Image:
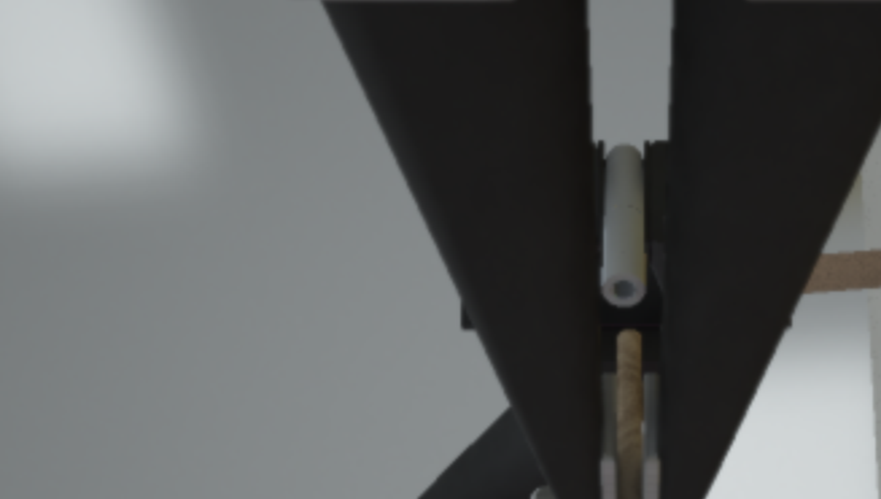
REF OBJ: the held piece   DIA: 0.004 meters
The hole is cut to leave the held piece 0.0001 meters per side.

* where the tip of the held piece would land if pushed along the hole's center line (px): [630, 290]
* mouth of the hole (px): [623, 290]
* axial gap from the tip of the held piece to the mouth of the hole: 0.0120 m
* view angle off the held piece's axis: 53°

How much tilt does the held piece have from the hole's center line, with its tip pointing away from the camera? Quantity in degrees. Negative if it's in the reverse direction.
-8

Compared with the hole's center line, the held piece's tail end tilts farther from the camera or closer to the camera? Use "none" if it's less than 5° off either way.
farther
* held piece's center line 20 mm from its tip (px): [630, 434]
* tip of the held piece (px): [630, 337]
